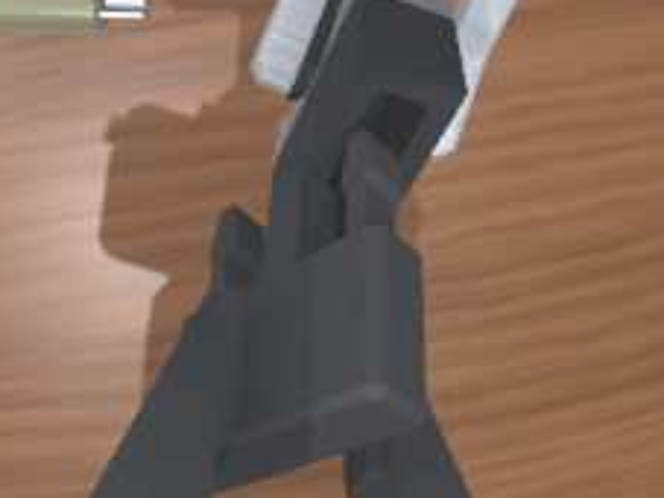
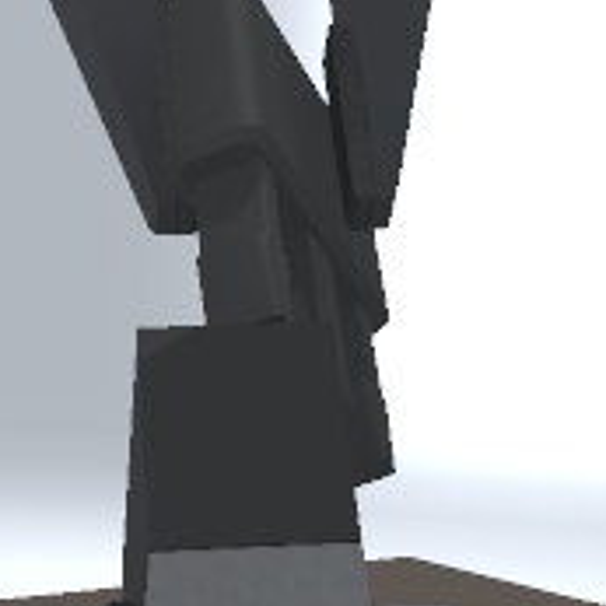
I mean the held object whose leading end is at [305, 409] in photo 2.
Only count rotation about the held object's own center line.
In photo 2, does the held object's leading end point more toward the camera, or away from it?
Toward
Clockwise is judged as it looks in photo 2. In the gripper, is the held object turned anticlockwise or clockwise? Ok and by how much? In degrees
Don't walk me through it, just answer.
Anticlockwise, 28 degrees
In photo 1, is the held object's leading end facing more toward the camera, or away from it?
Away
